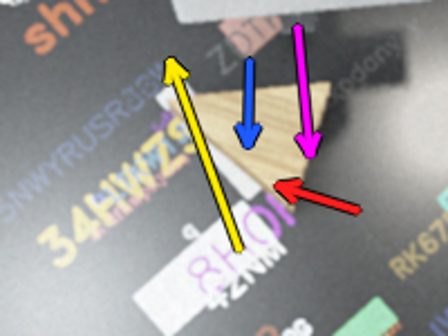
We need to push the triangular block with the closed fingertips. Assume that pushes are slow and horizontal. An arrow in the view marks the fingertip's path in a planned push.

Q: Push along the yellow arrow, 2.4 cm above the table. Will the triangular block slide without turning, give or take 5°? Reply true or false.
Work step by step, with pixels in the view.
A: The push goes from (239, 249) to (170, 61).
In the view, it goes mostly up.
The center of mass is at (262, 135).
The push's line passes left of the center of mass.
Pushing up, left of the center of mass, turns it clockwise.
Answer: false
